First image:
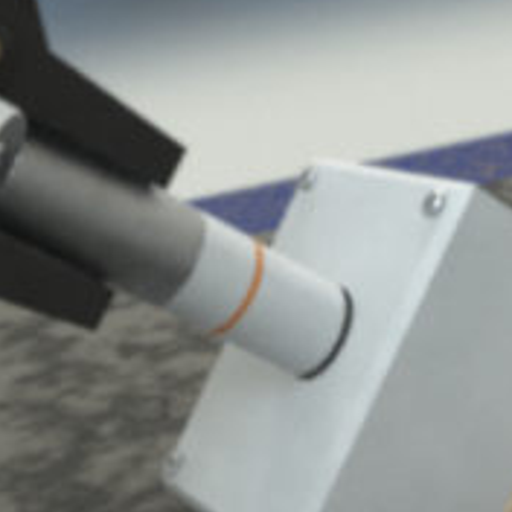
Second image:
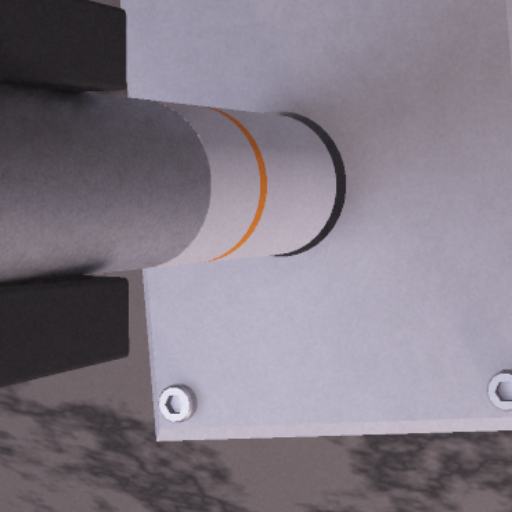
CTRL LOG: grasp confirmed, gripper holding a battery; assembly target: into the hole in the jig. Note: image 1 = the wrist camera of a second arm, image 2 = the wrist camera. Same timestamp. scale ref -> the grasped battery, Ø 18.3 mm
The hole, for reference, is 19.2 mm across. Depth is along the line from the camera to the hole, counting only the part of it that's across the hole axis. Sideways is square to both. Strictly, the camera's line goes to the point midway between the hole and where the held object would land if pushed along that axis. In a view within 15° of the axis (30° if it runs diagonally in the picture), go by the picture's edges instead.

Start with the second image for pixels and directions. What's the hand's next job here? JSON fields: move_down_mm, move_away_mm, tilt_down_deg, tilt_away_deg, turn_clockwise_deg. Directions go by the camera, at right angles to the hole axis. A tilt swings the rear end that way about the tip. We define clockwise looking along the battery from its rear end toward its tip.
{"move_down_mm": -0.1, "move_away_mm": -0.1, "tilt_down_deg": 0, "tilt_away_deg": 0, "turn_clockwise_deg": 0}

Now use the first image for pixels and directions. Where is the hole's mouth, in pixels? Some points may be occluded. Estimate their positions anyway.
[320, 333]

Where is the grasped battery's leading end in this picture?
[314, 330]

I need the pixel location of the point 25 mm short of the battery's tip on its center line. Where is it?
[204, 272]

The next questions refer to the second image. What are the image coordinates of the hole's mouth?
[279, 184]

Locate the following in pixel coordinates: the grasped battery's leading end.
[273, 184]

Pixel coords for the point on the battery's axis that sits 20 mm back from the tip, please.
[191, 184]

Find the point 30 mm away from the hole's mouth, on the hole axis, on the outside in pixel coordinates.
[149, 183]

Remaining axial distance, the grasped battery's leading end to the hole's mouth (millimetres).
1.4 mm

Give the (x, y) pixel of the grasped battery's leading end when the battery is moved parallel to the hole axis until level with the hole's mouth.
[278, 184]

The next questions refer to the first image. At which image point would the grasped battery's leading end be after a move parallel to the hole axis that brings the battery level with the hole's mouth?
[320, 333]

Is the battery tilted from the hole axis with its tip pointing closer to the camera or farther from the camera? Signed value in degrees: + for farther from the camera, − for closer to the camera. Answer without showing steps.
0.0
